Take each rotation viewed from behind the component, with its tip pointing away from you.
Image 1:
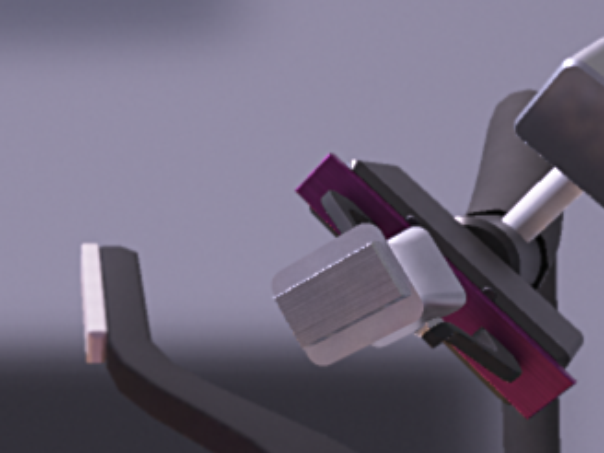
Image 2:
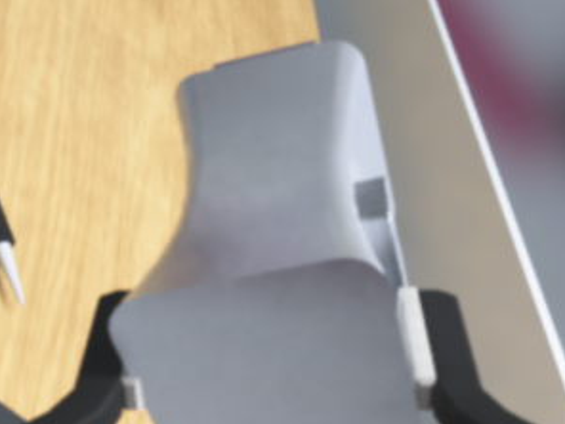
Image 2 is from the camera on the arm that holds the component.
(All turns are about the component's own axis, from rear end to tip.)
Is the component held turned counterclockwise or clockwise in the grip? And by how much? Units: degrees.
15° counterclockwise
